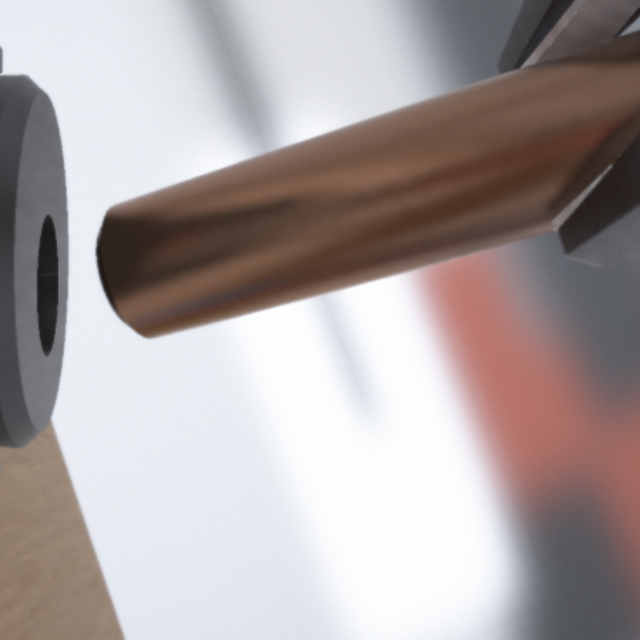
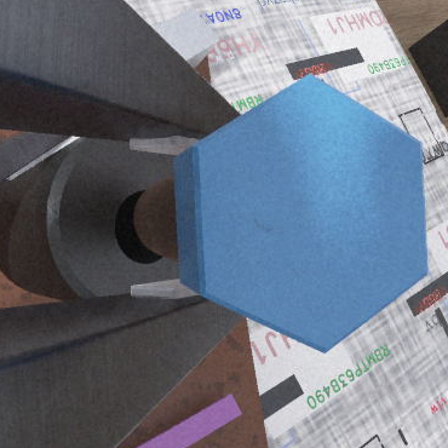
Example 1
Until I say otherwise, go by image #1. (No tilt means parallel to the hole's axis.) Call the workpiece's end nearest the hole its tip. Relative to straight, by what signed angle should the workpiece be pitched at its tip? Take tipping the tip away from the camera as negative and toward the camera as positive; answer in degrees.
+24°
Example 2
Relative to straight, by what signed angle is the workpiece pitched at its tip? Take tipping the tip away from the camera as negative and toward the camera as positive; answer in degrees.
-24°
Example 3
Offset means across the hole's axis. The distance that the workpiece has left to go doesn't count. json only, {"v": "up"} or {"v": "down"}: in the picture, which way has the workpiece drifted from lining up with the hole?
{"v": "up"}
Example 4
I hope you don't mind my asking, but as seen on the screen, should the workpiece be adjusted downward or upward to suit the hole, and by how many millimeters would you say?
Downward, 1.6 mm
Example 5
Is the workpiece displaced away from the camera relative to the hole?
Yes
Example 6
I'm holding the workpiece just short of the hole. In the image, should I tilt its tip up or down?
Up
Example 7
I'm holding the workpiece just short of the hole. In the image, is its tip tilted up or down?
Down
